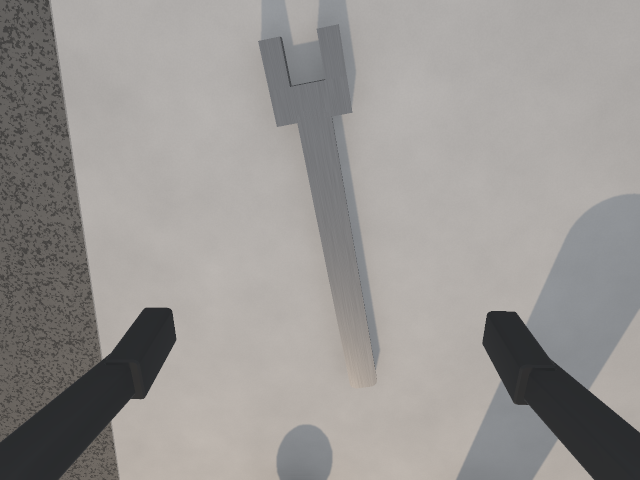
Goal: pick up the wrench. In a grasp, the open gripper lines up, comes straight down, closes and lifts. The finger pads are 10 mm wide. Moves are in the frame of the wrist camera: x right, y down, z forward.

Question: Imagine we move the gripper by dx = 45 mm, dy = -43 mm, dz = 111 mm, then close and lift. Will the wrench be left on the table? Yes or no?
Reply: Yes
